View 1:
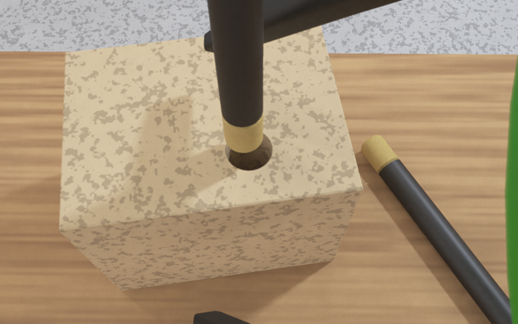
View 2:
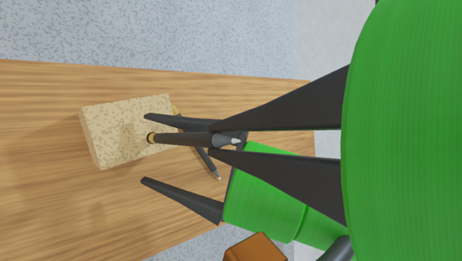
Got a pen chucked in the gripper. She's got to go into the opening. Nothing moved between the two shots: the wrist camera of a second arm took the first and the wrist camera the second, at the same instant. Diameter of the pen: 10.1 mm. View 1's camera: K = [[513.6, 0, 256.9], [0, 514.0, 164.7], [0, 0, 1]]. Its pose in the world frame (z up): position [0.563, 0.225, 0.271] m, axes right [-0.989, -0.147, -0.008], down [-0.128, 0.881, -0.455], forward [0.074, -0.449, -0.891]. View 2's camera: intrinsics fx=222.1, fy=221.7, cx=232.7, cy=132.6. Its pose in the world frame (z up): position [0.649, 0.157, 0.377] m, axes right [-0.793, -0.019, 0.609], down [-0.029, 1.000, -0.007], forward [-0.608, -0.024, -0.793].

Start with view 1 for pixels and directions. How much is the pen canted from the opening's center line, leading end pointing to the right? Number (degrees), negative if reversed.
0.0
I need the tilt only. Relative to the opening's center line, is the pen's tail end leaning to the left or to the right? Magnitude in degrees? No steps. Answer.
0.0°
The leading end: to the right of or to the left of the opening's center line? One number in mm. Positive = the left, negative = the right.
1.2
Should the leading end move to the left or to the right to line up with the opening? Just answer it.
Right
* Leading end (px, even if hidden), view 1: (243, 137)
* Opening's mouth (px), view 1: (248, 149)
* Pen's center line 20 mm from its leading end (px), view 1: (241, 93)
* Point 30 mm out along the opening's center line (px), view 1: (245, 84)
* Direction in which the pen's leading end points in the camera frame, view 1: [0.01, 0.45, 0.89]
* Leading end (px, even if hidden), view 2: (153, 138)
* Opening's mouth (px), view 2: (152, 138)
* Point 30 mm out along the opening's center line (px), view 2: (163, 138)
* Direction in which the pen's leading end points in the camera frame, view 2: [-0.61, 0.01, 0.79]
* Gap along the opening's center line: 6.2 mm
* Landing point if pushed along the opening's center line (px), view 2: (151, 138)
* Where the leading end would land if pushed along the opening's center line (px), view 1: (244, 149)
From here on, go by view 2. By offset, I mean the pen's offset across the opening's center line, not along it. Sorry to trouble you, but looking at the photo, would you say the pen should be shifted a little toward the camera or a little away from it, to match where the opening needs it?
away
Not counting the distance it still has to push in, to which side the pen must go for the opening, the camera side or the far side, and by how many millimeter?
To the far side, 1.2 mm.
